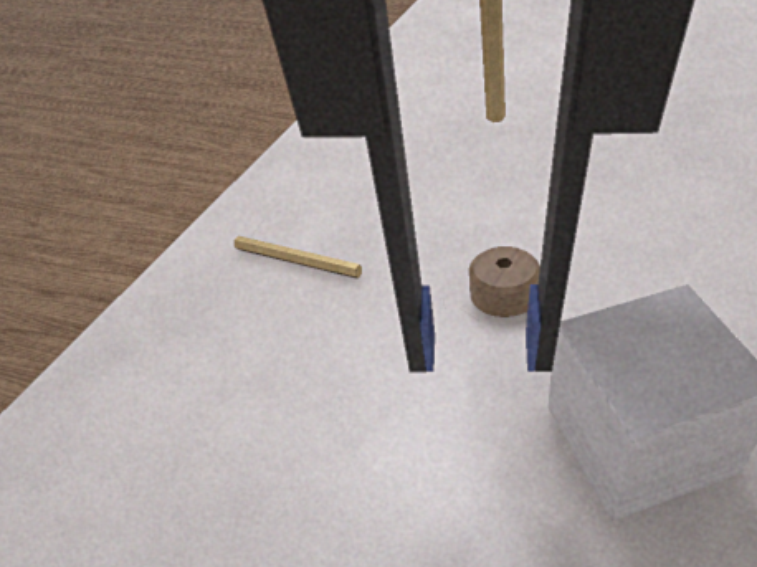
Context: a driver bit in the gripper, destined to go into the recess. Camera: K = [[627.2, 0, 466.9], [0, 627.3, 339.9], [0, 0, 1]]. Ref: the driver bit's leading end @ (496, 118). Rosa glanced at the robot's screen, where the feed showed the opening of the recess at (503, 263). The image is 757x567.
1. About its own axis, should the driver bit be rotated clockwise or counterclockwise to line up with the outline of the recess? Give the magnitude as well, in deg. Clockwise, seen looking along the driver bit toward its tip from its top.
Hard to tell from this view: probably between 19.0° clockwise and 18.0° counterclockwise. I'd look again from closer, or from another side.

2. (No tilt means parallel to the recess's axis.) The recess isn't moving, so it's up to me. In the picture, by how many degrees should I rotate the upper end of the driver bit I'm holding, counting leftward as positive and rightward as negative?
-1.8°

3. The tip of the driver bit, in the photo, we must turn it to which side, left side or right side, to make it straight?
left

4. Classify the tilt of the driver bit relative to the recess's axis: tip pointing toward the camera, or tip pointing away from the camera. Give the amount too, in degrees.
4.0° away

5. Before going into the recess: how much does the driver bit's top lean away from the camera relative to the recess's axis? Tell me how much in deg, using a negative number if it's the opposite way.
-4.0

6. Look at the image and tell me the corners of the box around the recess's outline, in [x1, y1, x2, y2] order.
[495, 257, 512, 268]

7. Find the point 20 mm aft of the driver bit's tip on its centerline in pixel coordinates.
(493, 65)

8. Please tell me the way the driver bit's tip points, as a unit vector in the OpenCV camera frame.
[0.08, 0.63, 0.77]

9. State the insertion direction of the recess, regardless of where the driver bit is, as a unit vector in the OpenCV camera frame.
[0.04, 0.68, 0.73]

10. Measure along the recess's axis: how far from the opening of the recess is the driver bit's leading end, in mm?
66.2 mm

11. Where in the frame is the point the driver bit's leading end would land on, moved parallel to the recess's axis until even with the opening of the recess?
(497, 258)

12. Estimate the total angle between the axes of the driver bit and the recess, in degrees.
4.4
